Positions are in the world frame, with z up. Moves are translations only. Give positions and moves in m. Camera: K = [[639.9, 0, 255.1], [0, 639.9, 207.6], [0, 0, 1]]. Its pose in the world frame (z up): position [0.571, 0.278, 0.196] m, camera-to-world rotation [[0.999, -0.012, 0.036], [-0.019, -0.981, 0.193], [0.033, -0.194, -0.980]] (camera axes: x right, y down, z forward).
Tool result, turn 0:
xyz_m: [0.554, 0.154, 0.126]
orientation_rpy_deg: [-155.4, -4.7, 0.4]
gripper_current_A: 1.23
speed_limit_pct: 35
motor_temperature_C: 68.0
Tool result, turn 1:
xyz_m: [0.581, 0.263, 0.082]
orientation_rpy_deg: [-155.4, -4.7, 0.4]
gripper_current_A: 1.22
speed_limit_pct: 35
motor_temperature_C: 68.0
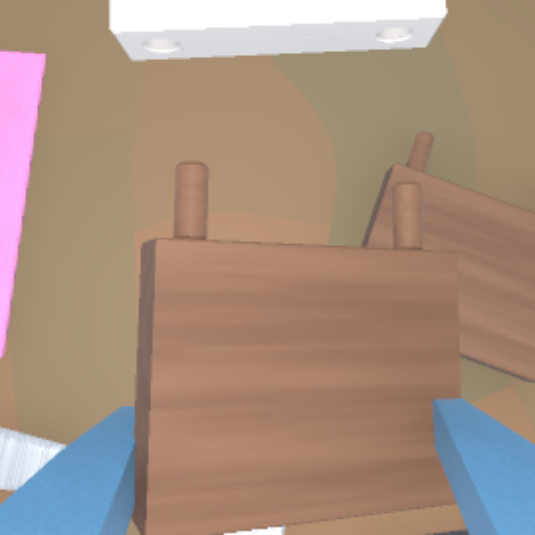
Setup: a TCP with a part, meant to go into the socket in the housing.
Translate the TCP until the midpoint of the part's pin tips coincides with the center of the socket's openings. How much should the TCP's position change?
[-0.005, 0.024, 0.002]
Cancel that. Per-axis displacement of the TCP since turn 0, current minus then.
[0.027, 0.109, -0.044]
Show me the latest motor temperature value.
68.0 C
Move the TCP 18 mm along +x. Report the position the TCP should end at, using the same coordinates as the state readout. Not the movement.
[0.599, 0.263, 0.082]
